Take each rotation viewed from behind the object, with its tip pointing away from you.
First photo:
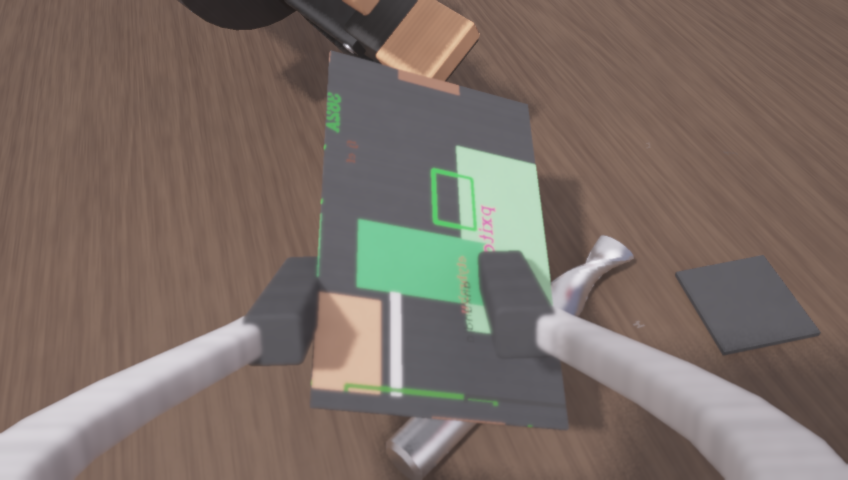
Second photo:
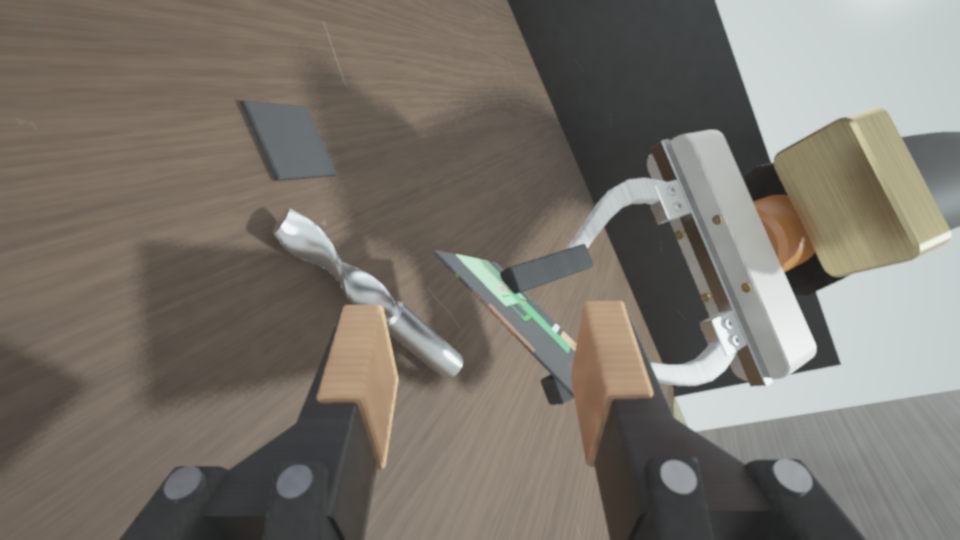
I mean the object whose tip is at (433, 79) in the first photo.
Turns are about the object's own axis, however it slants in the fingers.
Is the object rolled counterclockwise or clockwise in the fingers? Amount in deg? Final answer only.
clockwise, 24°
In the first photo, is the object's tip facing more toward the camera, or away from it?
away
